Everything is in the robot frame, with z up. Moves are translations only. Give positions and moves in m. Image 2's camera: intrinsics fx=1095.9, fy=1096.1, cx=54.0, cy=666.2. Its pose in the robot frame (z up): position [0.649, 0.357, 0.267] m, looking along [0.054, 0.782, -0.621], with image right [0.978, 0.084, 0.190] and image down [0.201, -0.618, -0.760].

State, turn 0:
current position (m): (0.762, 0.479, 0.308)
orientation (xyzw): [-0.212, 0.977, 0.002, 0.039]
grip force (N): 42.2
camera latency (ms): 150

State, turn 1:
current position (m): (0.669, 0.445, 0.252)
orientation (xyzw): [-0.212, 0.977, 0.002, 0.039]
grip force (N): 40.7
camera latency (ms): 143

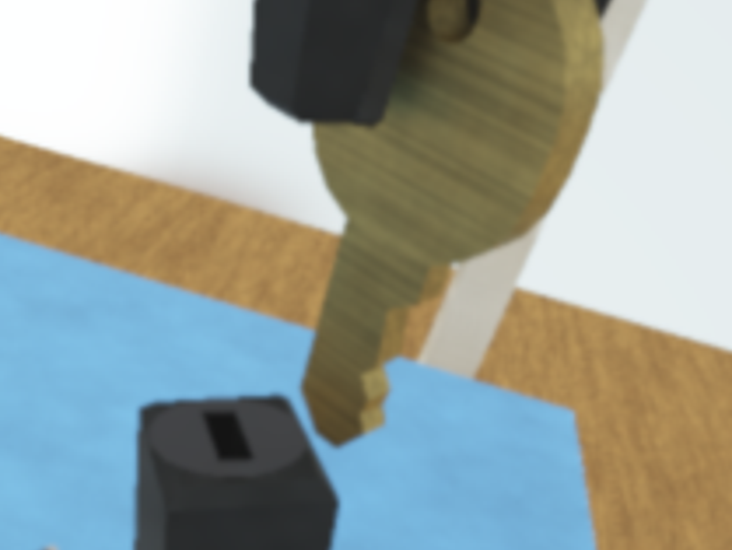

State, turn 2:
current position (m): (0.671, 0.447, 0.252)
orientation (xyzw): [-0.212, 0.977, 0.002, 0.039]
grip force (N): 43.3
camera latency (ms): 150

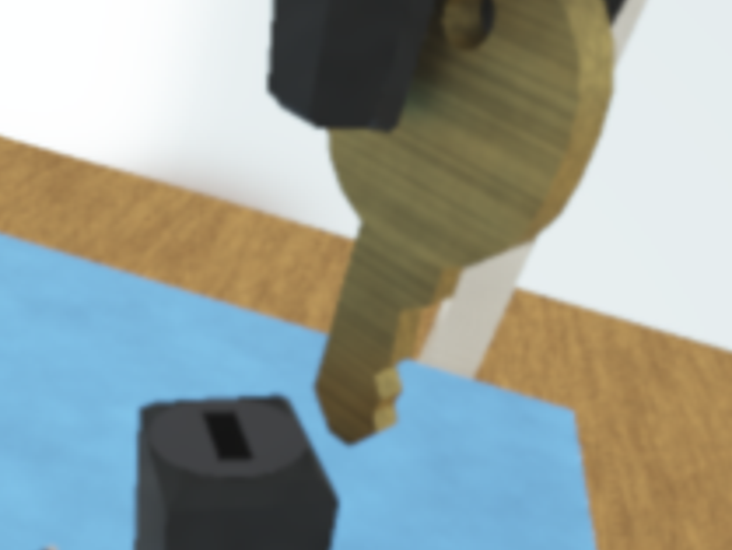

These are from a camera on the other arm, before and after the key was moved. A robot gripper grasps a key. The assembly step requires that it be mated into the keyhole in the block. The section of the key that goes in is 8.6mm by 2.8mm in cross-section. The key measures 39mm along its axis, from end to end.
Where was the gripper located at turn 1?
(0.669, 0.445, 0.252)
